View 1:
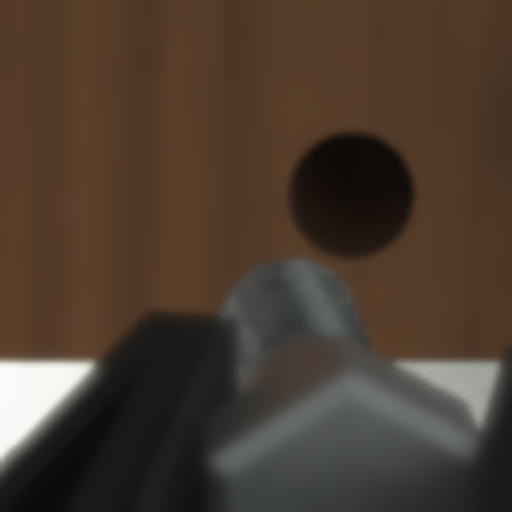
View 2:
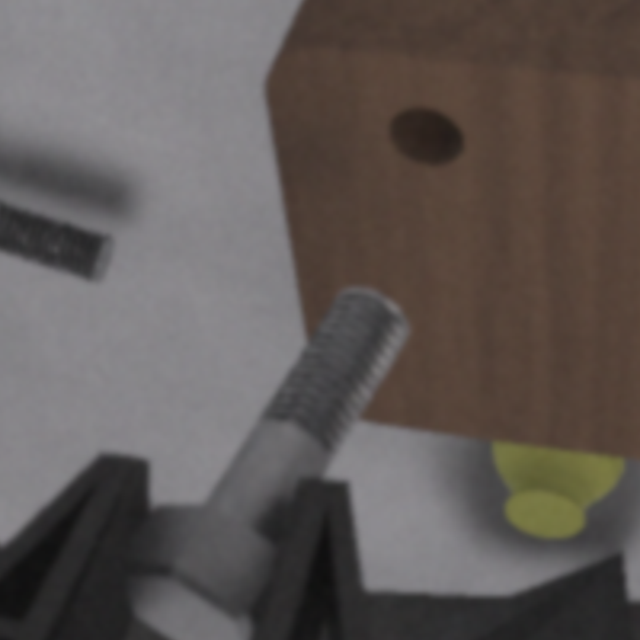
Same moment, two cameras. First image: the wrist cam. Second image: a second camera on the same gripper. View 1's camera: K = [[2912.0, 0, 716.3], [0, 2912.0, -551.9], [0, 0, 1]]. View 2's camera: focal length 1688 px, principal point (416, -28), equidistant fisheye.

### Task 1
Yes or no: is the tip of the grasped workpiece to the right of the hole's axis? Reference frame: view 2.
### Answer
yes
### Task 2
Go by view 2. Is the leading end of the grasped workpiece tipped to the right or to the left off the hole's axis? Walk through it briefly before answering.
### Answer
Leading end at (373, 315)
30 mm back along its center line: (223, 555)
If it were straight, that would be at (284, 572)
The difference has a component of 63.8 px to the left
At about 11.78 px/mm, that's 63.8 / 11.78 = 5.4 mm
Its back end leans asin(5.4 / 30) = 10° that way, so its leading end points to the right
=> right
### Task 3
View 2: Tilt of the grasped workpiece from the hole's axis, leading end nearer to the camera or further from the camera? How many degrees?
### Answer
3 deg nearer
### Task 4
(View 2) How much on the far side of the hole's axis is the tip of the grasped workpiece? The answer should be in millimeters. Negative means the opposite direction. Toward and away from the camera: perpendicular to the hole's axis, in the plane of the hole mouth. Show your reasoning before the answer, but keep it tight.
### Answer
View 2: leading end at (373, 315), hole at (426, 137)
View 1: leading end at (285, 325), hole at (351, 195)
Let g be the gap along the axis, d the offset away from view 2's camera, and s the offset to the right in view 2
s ≈ 0.7 mm
In view 2 it looks 17.9 mm out along the axis: 0.7 g + 0.71 d = 17.9
In view 1 it looks 8.0 mm out along the axis: 0.23 g - 0.97 d + 0.09 s = 8.0
Solving: g = 27.3 mm, d = -1.7 mm
=> -1.7
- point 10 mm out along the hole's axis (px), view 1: (336, 230)
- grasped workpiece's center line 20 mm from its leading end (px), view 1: (316, 427)
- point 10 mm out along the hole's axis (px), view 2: (404, 201)
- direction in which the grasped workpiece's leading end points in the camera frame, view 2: [0.41, -0.57, 0.71]
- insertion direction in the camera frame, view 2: [0.23, -0.59, 0.77]
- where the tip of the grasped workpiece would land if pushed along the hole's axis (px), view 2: (436, 128)
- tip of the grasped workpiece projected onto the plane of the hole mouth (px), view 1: (332, 217)
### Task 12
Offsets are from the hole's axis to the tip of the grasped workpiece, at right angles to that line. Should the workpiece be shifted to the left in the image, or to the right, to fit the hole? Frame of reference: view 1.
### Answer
It should be shifted to the right.
